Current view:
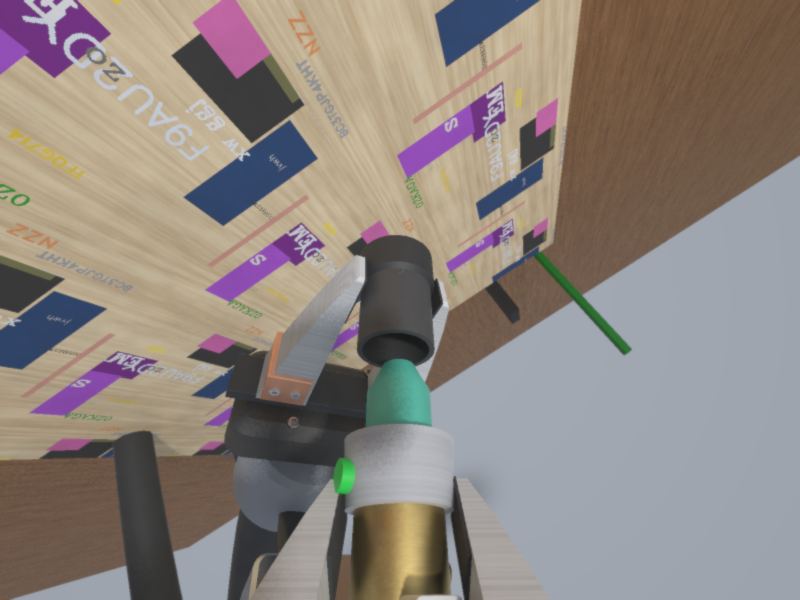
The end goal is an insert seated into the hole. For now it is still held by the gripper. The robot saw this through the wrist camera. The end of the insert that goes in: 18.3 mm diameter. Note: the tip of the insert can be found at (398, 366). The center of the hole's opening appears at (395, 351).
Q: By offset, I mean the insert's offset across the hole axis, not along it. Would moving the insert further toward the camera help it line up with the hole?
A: Yes
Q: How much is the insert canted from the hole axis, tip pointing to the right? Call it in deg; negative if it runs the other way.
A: 0
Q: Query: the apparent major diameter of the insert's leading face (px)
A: 31 px
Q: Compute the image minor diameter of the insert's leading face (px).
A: 15 px
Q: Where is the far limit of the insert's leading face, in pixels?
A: (398, 373)
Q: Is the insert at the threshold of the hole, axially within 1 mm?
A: No
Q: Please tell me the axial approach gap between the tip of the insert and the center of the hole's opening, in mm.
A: 4 mm
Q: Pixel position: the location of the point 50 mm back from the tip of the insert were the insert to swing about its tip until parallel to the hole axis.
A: (399, 569)
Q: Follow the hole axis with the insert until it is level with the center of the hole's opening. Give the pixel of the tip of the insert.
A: (398, 354)
